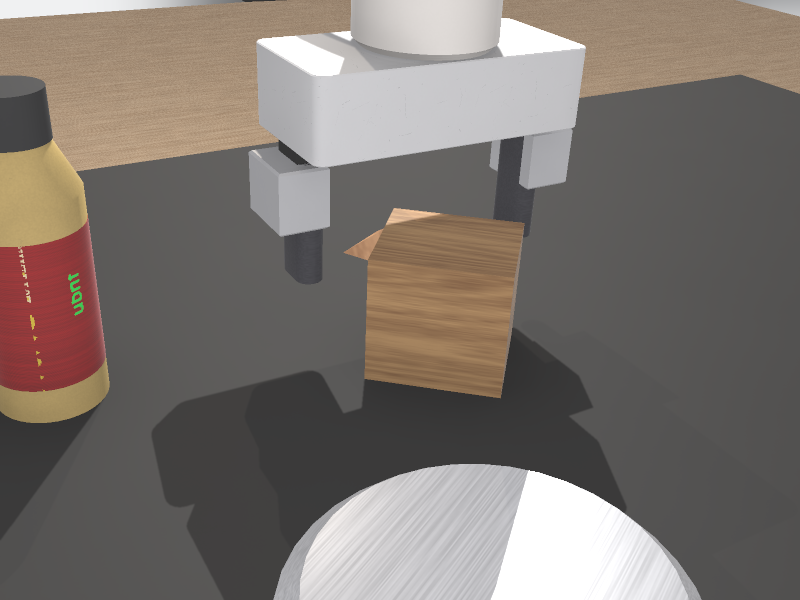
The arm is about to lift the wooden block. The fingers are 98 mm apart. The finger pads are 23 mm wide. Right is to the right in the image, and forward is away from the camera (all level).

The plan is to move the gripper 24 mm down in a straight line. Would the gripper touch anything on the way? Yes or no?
No
